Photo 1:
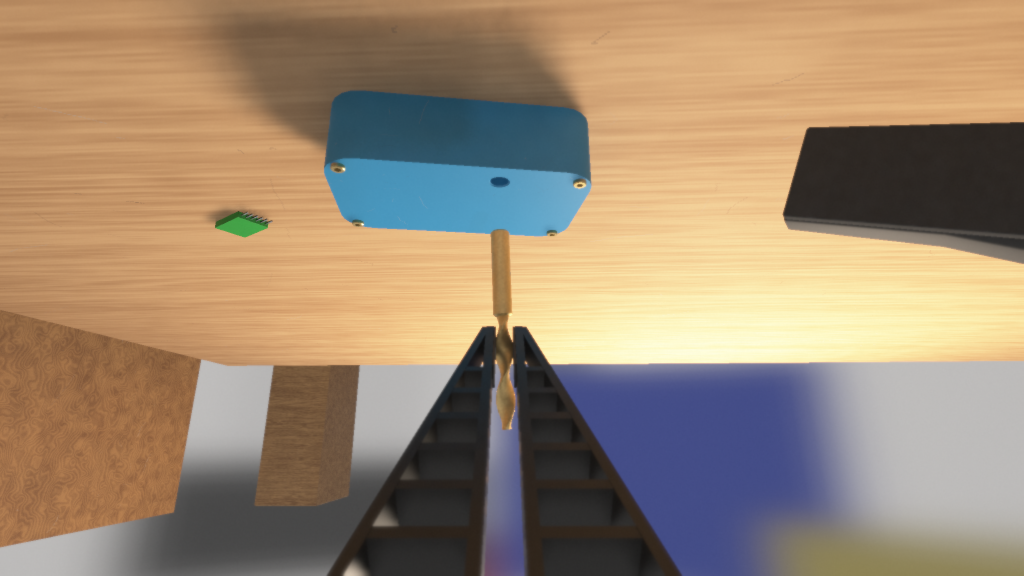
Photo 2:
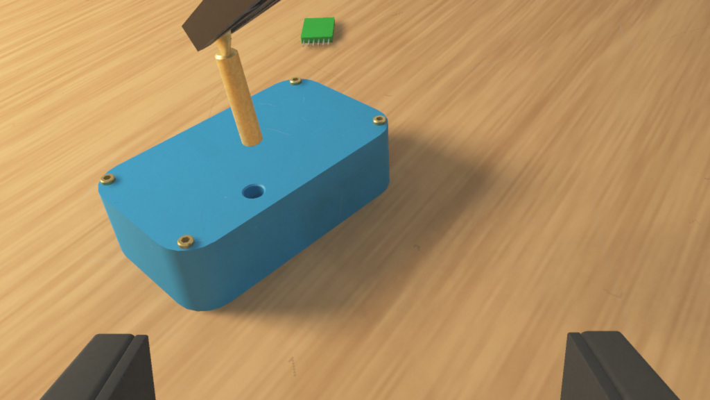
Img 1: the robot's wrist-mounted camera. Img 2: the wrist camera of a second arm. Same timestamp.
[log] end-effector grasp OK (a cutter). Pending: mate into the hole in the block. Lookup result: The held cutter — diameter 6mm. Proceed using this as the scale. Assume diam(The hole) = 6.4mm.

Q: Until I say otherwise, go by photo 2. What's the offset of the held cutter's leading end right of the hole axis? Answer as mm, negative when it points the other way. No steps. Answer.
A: 3
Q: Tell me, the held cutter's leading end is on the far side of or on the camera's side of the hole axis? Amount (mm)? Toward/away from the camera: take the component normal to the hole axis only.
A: Camera's side, 3 mm
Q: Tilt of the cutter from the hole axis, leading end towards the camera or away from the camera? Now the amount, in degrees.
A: Towards, 3°
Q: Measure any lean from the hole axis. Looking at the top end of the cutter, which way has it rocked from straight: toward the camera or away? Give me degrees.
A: Away from the camera, 3°
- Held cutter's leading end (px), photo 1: (499, 231)
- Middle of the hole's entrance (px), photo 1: (499, 182)
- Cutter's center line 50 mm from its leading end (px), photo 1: (505, 388)
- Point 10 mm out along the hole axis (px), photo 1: (499, 208)
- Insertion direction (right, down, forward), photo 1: [0.00, -0.95, 0.30]
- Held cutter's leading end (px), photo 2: (253, 141)
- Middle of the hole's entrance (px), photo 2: (253, 191)
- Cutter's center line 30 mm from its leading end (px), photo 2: (223, 43)
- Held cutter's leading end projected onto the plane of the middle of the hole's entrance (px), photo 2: (263, 196)
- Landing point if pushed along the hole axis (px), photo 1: (500, 176)
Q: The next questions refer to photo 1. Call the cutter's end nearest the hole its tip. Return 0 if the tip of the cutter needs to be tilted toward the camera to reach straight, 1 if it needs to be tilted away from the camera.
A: 1
